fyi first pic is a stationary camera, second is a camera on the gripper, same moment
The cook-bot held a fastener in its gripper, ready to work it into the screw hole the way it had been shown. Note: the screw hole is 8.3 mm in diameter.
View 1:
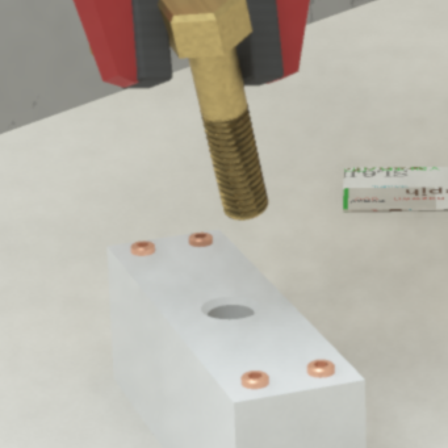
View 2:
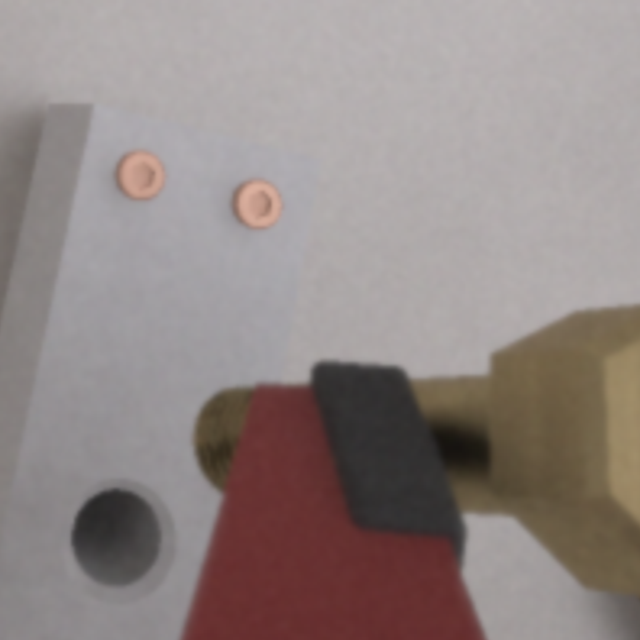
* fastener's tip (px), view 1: x=246, y=206
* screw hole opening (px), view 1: x=230, y=307
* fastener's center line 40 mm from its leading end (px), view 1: x=202, y=10
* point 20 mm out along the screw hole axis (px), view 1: x=226, y=200
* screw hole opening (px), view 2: x=118, y=541
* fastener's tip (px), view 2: x=235, y=443
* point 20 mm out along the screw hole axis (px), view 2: x=173, y=616
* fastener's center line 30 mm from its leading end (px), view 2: x=513, y=444
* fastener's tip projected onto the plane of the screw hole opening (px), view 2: x=161, y=385
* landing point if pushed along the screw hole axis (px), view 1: x=250, y=337

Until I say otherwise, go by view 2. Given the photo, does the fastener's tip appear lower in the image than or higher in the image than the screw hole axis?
higher

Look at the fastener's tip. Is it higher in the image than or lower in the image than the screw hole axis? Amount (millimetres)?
higher, 13.1 mm

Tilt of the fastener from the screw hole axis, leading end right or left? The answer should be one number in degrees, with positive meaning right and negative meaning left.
-17

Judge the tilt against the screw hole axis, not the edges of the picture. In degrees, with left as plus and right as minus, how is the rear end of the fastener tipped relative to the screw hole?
-17°

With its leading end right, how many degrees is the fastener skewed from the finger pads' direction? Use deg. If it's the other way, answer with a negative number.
-25

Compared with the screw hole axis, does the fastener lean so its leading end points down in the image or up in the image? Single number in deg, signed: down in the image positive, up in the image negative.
11

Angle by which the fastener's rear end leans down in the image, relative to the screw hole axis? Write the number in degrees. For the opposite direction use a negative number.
-11
